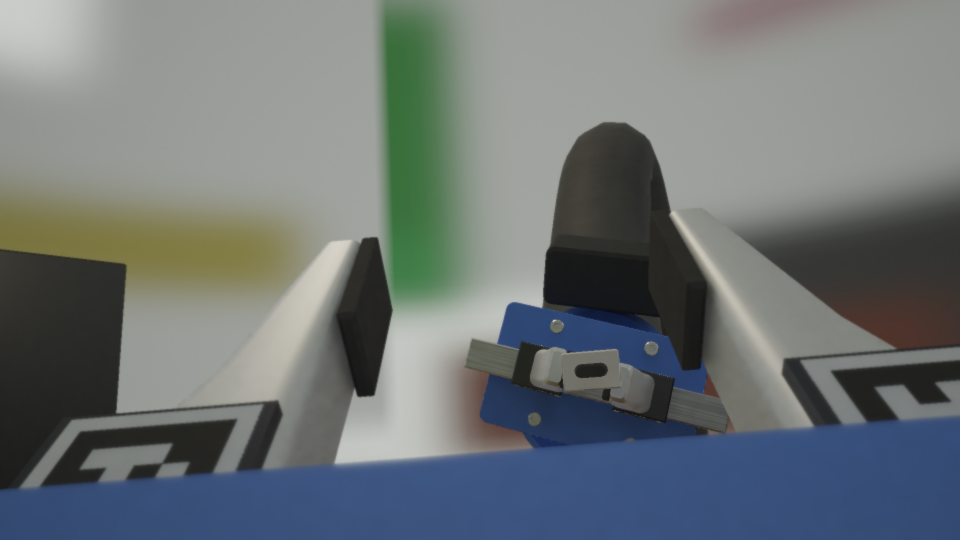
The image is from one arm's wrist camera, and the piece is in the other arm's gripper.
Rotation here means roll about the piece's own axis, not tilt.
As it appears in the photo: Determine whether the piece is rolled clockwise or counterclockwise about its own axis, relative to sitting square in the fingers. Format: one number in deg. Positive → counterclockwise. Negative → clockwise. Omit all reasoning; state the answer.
+19
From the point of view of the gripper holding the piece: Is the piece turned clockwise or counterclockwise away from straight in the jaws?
Clockwise
